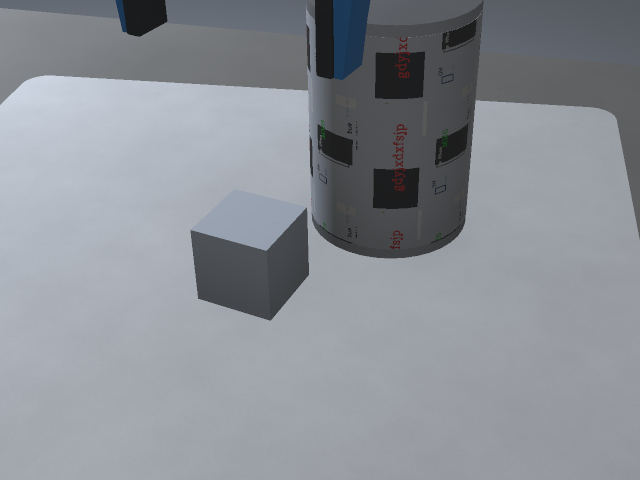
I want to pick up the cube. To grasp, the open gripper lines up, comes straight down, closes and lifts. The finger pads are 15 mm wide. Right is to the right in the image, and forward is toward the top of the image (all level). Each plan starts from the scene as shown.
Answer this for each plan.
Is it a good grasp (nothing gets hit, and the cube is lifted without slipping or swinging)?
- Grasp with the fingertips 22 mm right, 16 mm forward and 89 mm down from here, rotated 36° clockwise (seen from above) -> No
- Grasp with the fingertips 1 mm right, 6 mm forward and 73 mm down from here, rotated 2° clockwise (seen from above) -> No
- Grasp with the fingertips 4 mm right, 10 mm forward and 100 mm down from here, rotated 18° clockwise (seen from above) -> Yes
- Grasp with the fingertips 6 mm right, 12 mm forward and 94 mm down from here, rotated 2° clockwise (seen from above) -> Yes
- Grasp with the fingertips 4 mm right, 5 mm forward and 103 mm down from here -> Yes
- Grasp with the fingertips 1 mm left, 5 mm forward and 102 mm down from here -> Yes
